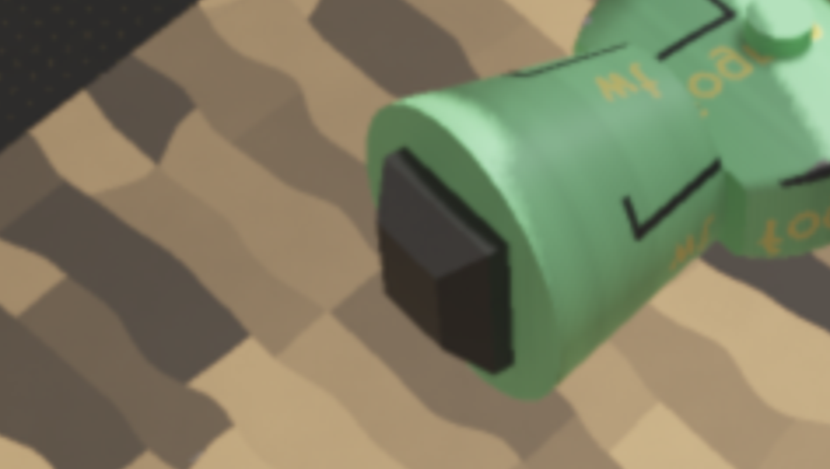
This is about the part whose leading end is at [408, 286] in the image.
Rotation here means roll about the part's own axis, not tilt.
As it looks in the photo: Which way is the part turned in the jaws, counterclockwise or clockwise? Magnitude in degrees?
7° counterclockwise
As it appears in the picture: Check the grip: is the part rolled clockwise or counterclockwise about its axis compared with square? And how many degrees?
7° counterclockwise
